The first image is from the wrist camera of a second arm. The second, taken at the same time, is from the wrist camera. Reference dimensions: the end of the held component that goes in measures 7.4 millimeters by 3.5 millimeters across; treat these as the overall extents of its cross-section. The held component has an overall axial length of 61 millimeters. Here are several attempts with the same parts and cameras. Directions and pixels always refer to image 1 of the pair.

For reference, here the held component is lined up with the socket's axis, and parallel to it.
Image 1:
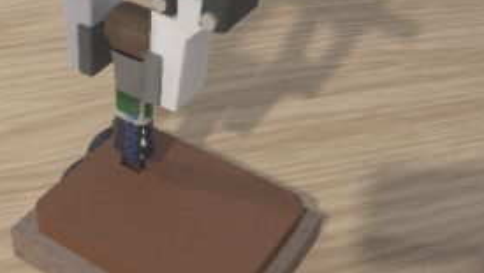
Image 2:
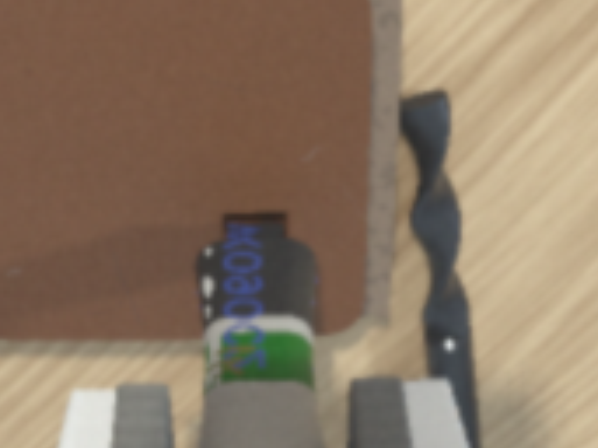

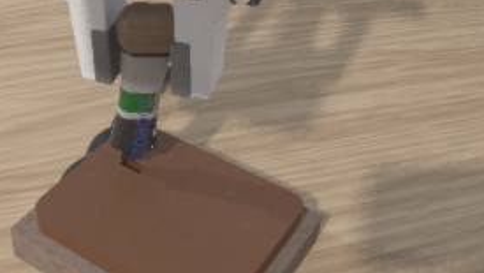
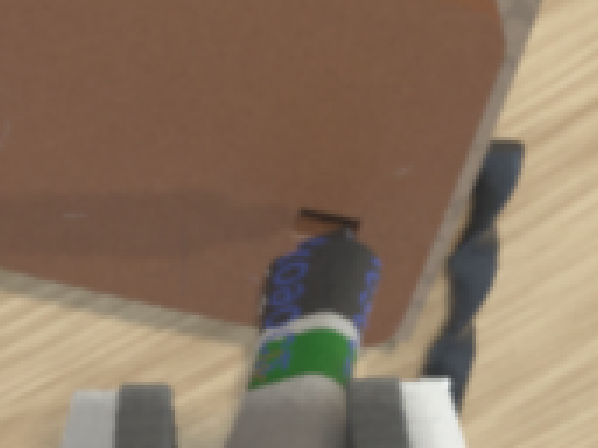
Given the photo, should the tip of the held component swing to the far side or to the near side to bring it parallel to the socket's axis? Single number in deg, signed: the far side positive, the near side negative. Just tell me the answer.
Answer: -4
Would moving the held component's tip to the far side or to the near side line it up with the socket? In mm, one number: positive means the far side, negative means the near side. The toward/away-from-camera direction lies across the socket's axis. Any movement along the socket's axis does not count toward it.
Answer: 1
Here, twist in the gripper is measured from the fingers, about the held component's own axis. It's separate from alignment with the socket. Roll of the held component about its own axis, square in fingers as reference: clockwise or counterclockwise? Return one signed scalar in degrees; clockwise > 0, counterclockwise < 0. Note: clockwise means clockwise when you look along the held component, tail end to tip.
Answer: -28
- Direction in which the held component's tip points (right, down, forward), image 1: [-0.11, 0.69, 0.71]

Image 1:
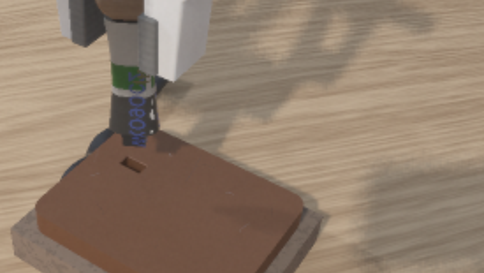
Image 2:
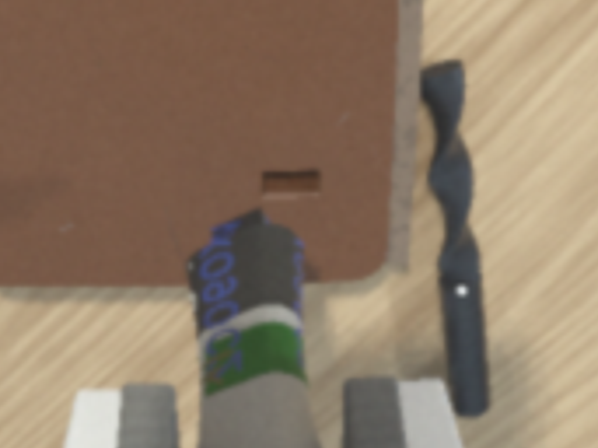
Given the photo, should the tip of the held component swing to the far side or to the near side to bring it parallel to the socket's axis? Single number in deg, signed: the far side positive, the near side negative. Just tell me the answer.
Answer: 1
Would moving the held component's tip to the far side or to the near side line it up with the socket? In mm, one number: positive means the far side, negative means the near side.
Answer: 12
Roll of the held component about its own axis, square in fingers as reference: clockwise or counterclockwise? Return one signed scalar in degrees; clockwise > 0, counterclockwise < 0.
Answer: -27
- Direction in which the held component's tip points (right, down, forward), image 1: [0.01, 0.75, 0.66]

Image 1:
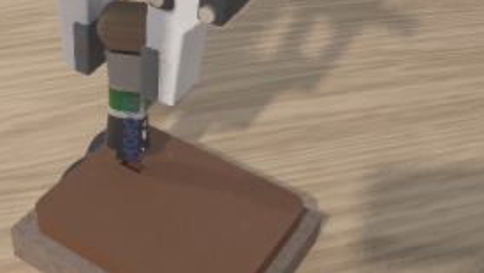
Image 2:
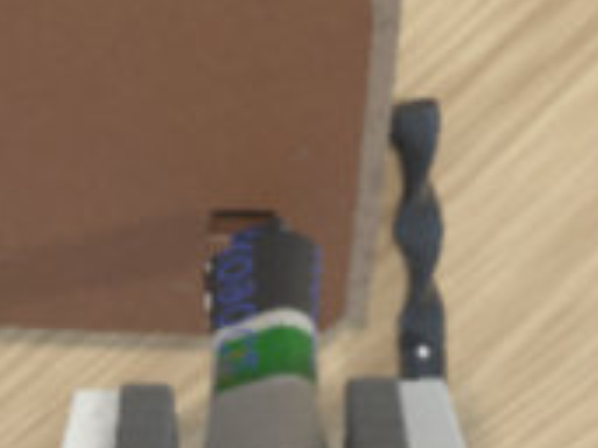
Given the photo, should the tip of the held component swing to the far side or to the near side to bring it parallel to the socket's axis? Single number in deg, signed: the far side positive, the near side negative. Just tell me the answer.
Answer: -1
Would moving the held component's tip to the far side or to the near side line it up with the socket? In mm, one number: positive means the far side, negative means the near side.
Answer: -1
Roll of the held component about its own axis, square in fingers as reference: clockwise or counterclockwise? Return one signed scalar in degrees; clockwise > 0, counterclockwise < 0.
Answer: -23
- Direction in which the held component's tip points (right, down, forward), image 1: [-0.03, 0.73, 0.68]

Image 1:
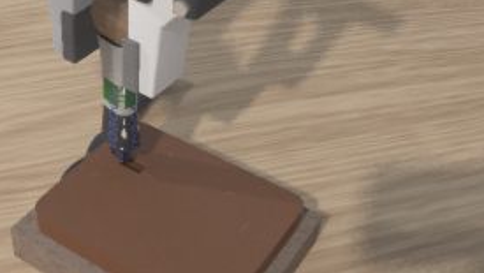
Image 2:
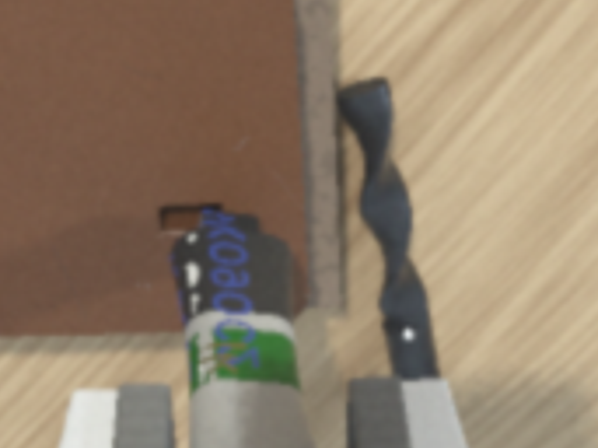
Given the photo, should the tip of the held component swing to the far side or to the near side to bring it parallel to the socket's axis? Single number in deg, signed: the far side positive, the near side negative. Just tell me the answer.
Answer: 5
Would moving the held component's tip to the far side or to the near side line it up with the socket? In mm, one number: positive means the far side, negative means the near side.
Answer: -2
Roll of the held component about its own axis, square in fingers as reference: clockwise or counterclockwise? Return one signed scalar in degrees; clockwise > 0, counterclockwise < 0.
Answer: 14
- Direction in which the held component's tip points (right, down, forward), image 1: [0.00, 0.80, 0.60]

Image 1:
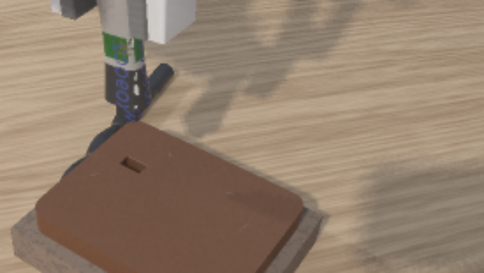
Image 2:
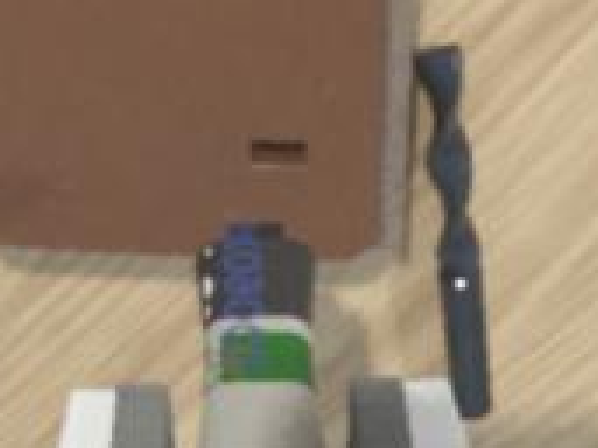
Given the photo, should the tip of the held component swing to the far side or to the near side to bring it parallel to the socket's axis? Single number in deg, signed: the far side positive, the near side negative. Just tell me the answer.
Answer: 3
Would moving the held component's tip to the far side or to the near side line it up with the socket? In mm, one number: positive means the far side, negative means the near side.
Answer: 5
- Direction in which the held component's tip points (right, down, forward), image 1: [0.06, 0.77, 0.63]
